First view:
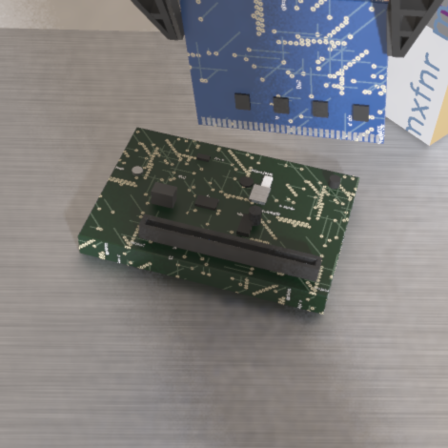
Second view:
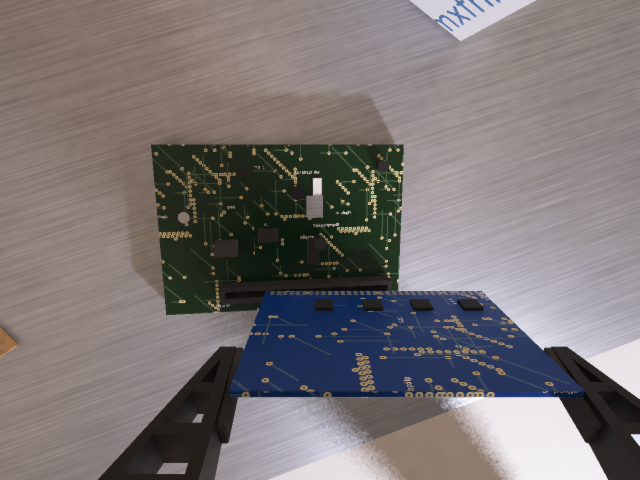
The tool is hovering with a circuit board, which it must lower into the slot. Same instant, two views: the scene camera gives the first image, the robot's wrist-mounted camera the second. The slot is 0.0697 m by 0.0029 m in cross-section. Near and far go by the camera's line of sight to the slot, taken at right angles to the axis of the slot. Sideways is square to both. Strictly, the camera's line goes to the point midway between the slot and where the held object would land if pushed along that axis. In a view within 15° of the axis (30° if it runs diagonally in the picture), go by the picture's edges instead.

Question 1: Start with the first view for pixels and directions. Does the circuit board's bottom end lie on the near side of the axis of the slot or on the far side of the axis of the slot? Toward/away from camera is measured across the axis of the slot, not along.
far side

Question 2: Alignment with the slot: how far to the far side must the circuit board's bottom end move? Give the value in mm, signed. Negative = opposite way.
-12

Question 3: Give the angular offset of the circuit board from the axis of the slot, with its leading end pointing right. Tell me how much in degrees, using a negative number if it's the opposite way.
9

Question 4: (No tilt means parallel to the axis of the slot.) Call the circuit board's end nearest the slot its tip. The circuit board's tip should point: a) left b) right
a
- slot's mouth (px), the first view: (229,241)
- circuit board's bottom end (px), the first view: (288,132)
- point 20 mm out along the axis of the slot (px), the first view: (232,205)
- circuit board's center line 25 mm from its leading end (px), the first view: (285,75)
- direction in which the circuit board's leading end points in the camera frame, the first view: [0.11, 0.64, 0.76]
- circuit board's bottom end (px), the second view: (373,293)
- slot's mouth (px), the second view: (308,292)
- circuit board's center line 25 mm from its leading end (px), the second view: (384,326)
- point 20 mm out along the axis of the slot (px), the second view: (314,308)
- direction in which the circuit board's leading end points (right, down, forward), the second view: [0.00, -0.25, 0.97]
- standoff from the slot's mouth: 48 mm
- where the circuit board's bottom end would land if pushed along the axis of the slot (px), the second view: (344,257)
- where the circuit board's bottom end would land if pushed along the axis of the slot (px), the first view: (276,224)
